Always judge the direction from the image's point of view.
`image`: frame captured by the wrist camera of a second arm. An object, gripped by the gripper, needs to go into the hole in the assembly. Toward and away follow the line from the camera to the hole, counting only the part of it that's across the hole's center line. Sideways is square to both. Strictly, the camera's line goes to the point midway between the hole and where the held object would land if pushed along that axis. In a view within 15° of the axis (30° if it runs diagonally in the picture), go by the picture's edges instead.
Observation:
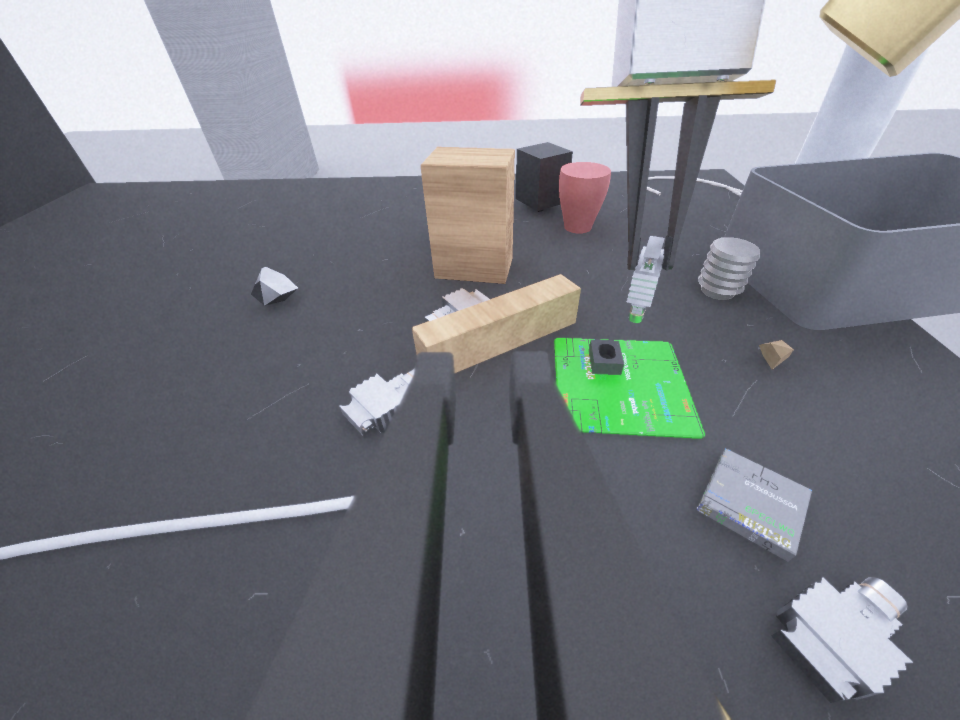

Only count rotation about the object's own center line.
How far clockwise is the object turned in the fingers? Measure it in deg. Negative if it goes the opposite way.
21
